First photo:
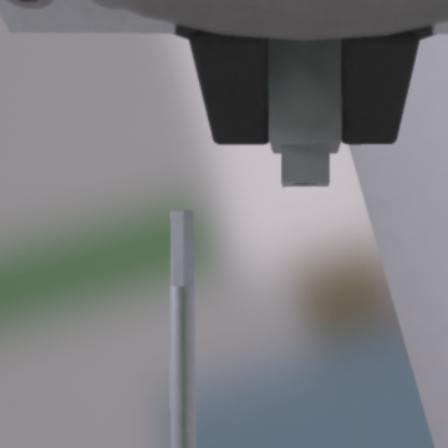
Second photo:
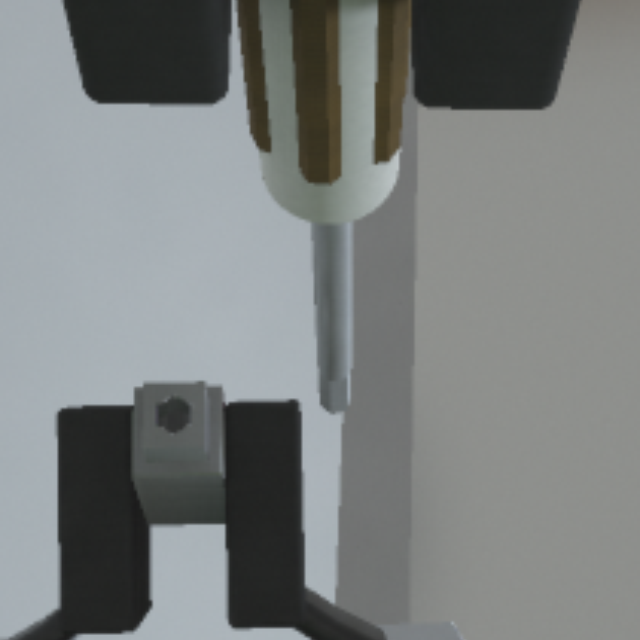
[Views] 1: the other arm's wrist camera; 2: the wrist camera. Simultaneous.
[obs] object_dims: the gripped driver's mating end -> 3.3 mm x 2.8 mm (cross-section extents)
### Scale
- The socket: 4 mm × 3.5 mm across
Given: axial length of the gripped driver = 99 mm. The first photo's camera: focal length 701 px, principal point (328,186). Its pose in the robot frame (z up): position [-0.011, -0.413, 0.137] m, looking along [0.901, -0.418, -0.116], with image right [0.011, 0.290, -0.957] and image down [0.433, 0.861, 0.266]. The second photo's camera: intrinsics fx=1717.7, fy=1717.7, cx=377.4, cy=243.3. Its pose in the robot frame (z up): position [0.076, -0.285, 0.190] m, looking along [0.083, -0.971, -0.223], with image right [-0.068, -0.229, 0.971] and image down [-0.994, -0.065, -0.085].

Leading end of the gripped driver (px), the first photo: (182,210)
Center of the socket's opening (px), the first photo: (305,184)
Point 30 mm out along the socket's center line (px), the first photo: (306,410)
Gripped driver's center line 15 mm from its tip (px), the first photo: (182,323)
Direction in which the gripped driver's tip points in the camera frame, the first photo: [-0.02, -0.99, 0.10]
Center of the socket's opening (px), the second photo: (174,414)
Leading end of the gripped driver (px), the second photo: (335,400)
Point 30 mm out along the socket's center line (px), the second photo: (147,300)
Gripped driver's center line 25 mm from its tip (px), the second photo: (333,304)
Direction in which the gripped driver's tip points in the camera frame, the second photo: [-0.01, 0.42, 0.91]
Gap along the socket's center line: 3 mm
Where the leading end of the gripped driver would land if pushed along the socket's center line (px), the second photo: (335,412)
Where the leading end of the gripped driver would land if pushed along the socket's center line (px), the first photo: (182,184)

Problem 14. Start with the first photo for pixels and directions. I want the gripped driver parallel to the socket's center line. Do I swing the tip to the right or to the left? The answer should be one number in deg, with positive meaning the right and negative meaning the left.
1

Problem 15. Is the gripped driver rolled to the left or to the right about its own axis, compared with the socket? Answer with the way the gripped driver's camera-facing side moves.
Right

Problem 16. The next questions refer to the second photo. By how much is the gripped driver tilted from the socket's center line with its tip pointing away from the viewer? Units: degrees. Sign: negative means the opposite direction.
0
